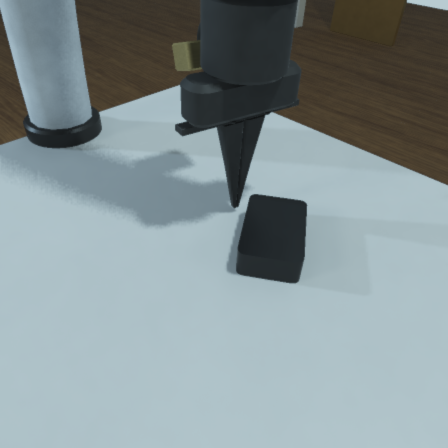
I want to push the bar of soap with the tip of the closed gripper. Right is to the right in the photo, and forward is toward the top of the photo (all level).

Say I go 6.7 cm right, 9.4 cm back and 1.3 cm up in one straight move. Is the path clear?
No.
